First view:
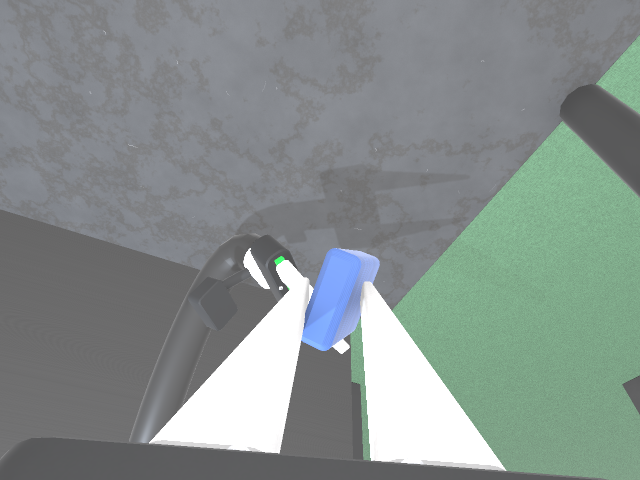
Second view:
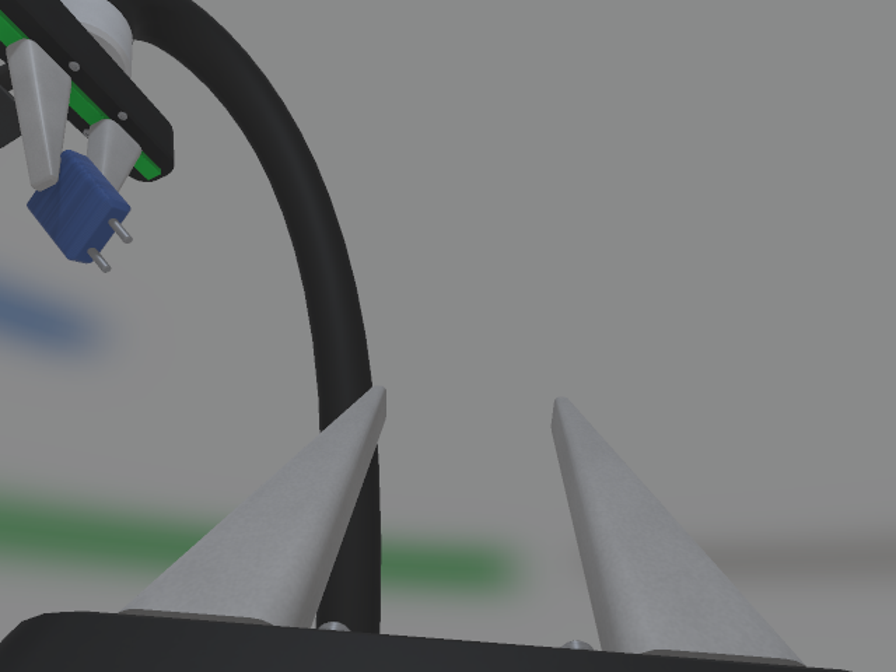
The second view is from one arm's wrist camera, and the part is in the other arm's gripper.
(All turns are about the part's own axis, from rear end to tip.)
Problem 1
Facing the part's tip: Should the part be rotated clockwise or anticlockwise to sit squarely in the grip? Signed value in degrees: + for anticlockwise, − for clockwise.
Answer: -17

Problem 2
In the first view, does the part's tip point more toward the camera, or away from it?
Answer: away

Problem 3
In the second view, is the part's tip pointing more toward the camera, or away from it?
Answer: toward
